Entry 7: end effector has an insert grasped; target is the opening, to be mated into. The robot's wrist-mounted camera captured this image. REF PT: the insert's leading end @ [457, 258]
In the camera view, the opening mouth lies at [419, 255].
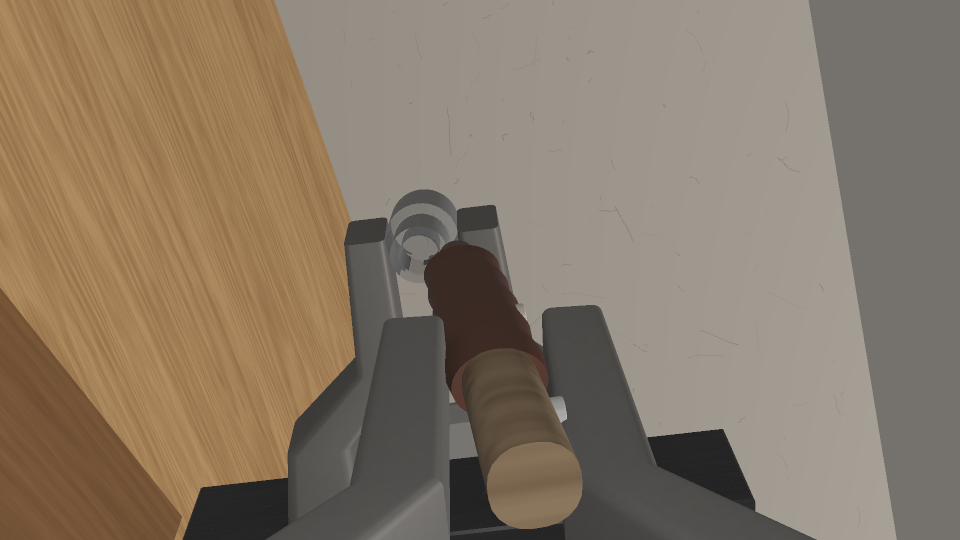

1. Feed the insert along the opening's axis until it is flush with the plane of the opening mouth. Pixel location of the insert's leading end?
[457, 255]
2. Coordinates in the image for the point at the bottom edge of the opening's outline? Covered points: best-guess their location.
[419, 274]
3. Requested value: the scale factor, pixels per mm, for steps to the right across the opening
6.3
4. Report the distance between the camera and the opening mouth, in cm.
16.1 cm
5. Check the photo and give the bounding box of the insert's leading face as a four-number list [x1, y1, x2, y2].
[437, 239, 476, 276]
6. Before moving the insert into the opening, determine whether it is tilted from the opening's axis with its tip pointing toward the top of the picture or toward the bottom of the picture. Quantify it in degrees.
0.0 deg
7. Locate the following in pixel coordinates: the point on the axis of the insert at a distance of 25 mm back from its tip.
[473, 306]
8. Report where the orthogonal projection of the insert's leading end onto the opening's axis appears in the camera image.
[418, 258]
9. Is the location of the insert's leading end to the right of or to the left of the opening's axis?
Right
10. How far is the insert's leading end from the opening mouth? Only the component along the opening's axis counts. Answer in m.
0.0019 m
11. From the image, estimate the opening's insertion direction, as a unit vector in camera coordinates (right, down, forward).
[-0.01, -0.27, 0.96]
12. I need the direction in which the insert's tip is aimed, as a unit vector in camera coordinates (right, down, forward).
[-0.11, -0.27, 0.96]
